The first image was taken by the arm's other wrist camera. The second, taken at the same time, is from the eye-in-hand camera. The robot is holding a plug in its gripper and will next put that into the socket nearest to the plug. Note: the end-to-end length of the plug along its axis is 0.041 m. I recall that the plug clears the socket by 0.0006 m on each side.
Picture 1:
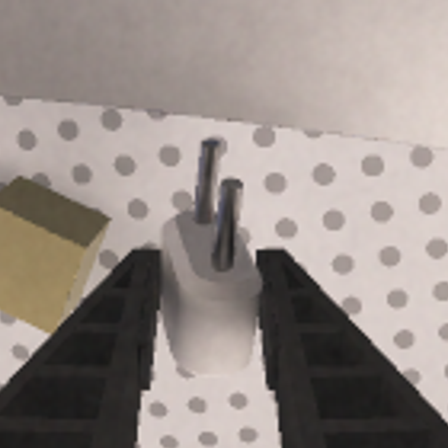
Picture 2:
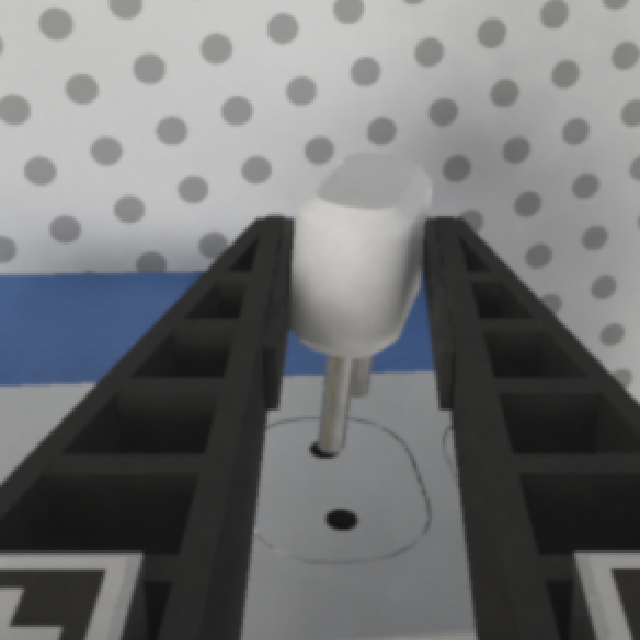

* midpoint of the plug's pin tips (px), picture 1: (221, 160)
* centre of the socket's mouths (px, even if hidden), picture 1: (232, 74)
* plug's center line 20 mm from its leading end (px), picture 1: (210, 249)
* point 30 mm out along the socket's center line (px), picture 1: (219, 218)
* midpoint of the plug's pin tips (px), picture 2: (344, 418)
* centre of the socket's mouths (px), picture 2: (332, 483)
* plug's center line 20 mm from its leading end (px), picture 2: (356, 307)
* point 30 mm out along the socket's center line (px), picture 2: (344, 333)
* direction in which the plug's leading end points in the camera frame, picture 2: [-0.10, 0.95, 0.30]
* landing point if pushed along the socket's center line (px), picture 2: (337, 499)
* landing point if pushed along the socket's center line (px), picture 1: (228, 78)
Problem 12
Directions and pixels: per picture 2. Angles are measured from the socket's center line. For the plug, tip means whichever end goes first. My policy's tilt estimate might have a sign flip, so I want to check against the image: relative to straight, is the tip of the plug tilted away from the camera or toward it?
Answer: The tip is tilted toward the camera.
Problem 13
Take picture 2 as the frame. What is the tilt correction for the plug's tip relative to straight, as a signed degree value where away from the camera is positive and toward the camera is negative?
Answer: +5°
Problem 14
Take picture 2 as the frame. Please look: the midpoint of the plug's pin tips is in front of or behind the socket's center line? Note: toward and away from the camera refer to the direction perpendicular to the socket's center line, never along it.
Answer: in front
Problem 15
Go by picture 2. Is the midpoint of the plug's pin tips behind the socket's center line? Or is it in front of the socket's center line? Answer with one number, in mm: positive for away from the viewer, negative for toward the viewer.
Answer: -4.1
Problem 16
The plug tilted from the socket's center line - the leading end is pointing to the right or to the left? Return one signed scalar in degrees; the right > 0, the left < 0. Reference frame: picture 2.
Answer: -1
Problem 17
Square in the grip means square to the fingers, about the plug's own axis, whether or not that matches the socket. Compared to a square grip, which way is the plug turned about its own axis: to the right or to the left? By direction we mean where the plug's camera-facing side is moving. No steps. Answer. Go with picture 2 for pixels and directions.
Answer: left
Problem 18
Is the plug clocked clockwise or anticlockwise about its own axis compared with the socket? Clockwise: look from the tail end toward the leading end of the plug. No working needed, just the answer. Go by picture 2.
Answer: clockwise
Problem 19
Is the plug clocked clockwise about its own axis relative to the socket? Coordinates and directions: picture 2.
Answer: yes
